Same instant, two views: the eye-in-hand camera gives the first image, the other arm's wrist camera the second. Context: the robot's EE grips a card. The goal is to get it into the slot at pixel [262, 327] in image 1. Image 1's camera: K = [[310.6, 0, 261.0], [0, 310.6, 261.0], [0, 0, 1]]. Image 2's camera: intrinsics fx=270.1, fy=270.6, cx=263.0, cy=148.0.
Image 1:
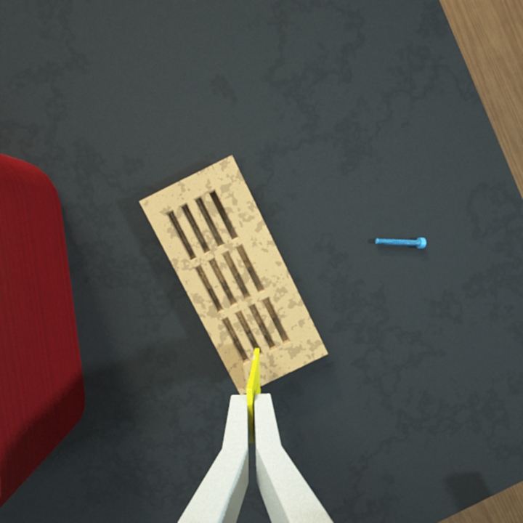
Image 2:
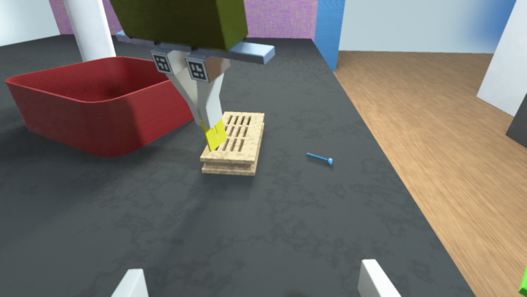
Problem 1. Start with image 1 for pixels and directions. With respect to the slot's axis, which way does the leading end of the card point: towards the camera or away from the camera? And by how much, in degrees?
Towards, 7°
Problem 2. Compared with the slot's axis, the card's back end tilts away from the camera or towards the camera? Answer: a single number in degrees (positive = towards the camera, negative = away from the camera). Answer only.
-7
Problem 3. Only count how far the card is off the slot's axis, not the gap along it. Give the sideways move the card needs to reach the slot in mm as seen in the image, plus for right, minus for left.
+3.6 mm
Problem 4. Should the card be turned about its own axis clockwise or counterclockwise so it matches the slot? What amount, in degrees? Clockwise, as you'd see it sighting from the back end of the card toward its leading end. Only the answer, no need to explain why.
Counterclockwise, 25°
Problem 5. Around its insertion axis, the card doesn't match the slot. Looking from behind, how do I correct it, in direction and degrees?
Counter-clockwise by 25°
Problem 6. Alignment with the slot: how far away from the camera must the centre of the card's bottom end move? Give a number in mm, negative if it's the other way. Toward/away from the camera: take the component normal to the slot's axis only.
-18.6
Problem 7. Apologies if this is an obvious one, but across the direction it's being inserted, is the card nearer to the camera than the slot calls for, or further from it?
further
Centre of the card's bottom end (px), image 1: (257, 370)
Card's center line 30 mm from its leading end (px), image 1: (250, 413)
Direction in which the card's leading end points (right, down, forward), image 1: [0.08, -0.22, 0.97]
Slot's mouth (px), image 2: (233, 144)
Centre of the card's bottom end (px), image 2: (218, 145)
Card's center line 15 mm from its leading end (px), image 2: (214, 131)
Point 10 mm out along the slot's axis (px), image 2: (232, 135)
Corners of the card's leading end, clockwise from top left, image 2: (209, 151), (225, 138), (227, 138), (211, 152)
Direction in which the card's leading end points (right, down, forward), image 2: [0.15, 0.83, 0.54]
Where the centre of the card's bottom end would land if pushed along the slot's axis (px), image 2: (219, 152)
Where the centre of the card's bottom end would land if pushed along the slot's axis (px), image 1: (257, 363)
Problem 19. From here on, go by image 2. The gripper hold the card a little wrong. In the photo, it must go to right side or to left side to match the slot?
Right side
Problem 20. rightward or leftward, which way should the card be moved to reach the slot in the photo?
rightward
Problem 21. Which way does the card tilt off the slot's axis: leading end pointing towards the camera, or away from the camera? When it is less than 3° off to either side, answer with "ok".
ok
